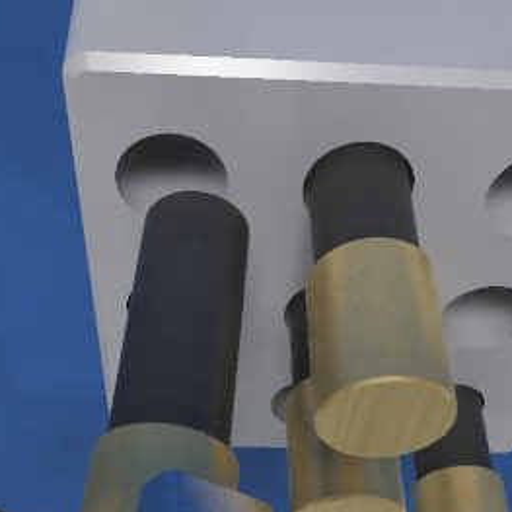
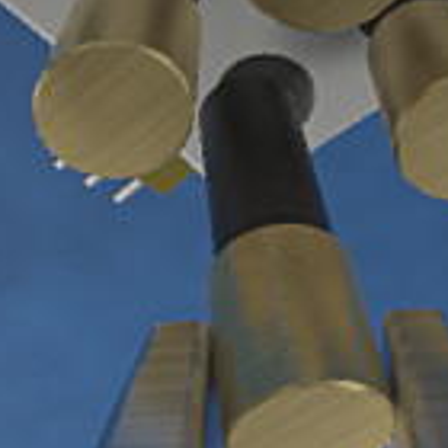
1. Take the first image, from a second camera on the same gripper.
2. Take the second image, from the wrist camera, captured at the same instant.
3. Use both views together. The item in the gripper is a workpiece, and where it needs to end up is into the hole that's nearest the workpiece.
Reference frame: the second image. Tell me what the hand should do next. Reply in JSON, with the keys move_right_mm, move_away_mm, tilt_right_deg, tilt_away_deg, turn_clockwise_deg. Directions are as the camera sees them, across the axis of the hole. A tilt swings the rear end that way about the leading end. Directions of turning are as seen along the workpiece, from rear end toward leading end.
{"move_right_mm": 3.3, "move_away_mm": 3.0, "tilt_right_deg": -5, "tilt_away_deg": -2, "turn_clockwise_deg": 0}

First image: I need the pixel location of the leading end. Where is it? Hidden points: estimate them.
(198, 222)

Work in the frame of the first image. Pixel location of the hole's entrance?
(171, 181)

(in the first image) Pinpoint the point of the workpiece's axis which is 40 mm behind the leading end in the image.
(167, 450)

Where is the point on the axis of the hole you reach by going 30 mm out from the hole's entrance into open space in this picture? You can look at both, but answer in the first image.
(164, 327)

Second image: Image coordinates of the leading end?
(246, 110)

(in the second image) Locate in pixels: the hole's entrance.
(265, 97)

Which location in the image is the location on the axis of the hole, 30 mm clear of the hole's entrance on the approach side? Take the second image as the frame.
(271, 193)

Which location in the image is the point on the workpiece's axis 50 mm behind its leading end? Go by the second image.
(290, 329)

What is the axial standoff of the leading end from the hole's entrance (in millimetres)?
9.8 mm

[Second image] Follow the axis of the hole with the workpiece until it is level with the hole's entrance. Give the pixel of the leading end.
(245, 84)

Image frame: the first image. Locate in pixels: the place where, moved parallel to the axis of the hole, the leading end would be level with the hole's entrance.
(199, 178)
